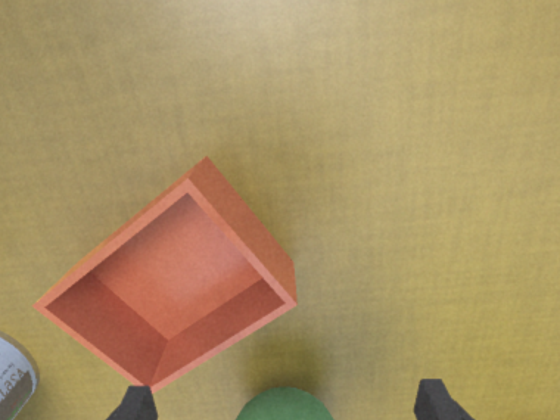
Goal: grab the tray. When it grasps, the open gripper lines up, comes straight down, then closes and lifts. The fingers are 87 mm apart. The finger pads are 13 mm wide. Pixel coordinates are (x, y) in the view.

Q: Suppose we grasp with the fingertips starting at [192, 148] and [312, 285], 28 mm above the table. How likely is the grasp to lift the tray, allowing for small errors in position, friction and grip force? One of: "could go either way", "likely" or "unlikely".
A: could go either way
